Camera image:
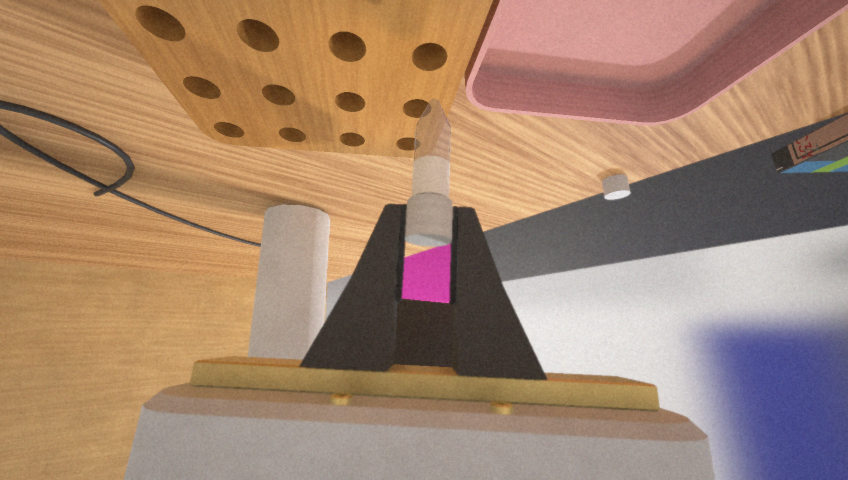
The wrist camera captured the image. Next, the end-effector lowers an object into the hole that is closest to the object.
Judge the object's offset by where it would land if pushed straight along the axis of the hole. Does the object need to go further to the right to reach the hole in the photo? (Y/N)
N

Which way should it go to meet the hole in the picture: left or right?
Left

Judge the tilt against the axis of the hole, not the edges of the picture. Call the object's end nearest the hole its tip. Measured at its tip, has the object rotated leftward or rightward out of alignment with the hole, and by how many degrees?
Rightward, 4°

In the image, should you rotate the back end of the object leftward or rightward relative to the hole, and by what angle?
Rightward, 4°

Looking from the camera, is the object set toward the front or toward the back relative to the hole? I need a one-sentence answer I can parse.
It is set toward the front.
